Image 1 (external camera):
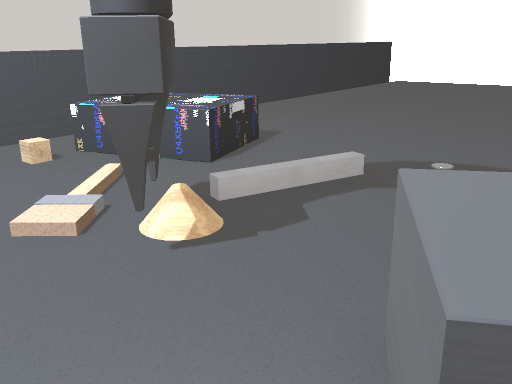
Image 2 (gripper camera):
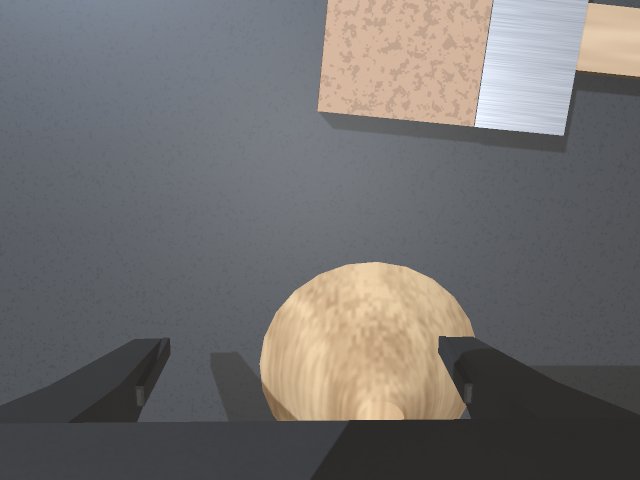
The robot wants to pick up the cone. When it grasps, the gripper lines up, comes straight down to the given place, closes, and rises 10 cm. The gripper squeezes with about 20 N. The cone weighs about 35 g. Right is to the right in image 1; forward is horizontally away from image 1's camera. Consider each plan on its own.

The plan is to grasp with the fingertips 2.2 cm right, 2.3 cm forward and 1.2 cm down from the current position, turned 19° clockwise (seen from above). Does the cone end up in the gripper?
No.

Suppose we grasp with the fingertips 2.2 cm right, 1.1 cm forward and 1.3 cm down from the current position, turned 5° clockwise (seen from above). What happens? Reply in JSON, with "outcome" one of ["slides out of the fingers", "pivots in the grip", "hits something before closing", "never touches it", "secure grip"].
{"outcome": "slides out of the fingers"}

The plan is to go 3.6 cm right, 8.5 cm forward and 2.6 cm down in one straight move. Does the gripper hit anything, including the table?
Yes.

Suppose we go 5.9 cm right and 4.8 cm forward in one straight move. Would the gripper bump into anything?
No.

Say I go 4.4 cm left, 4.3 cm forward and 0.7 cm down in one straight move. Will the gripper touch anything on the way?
No
